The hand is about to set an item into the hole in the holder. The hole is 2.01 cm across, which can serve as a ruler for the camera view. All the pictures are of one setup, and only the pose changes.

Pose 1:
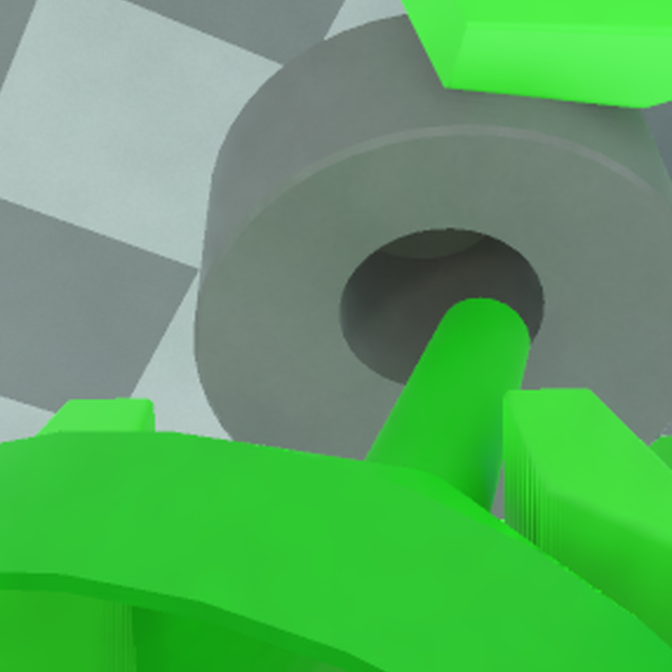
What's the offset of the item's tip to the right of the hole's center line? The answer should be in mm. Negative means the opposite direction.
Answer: 3.7
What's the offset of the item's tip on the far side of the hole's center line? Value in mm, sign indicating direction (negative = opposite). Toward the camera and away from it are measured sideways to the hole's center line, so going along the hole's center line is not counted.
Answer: 2.7

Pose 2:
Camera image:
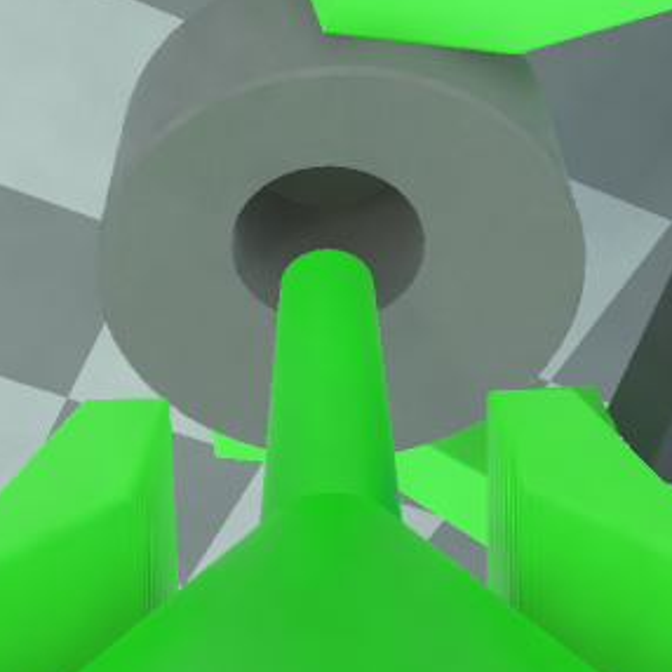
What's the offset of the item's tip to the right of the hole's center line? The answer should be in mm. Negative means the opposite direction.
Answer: -0.1
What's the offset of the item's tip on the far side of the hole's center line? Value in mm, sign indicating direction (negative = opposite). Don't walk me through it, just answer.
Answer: -2.3

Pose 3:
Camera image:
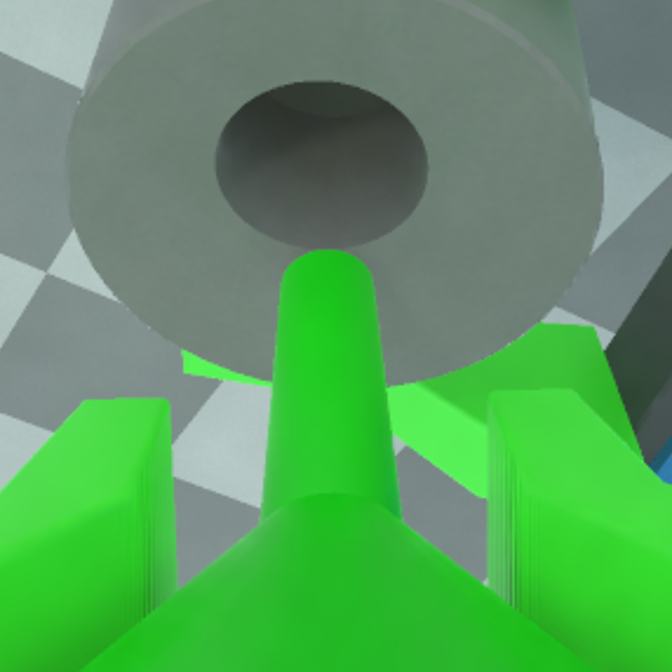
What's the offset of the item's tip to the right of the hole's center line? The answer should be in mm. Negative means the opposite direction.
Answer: 1.5
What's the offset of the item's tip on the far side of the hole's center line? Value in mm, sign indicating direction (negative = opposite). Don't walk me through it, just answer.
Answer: 10.7

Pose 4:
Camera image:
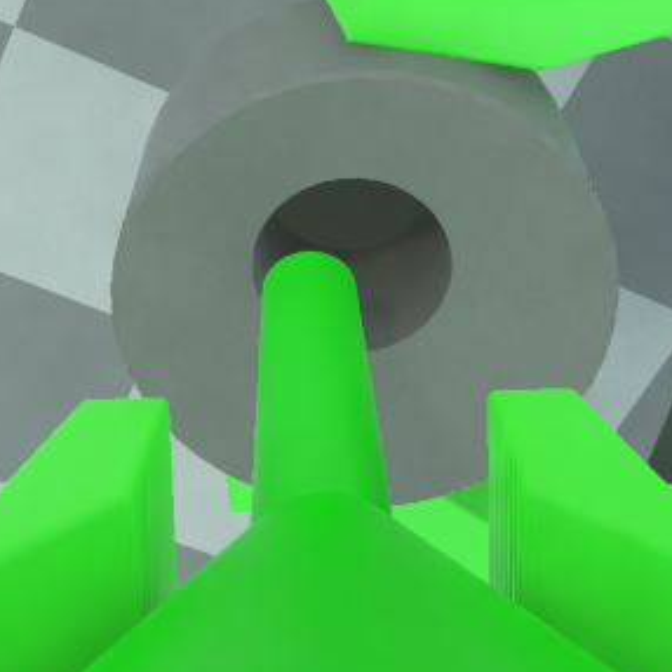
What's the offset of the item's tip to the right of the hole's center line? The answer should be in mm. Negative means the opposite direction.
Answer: -4.2
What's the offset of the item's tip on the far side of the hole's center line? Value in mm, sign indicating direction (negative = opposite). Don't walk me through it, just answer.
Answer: -0.6

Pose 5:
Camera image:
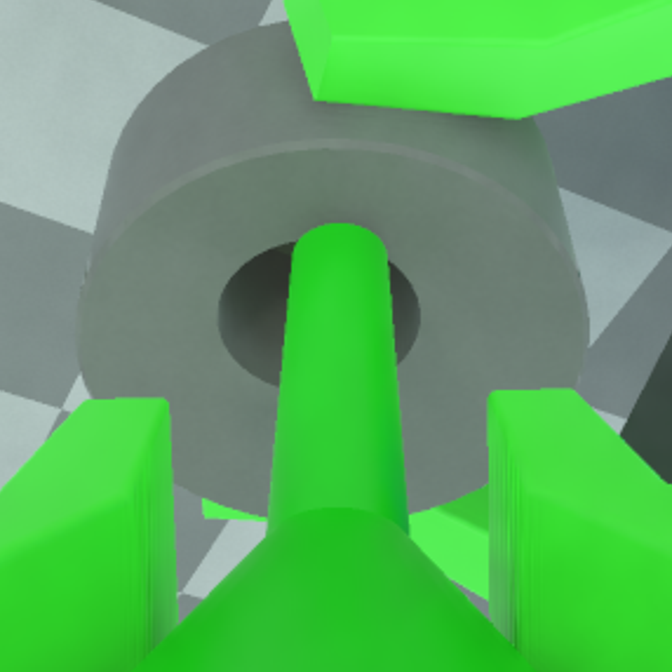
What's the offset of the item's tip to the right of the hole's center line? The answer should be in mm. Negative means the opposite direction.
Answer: 2.1
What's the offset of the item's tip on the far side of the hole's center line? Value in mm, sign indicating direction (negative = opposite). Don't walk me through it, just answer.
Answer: -8.3
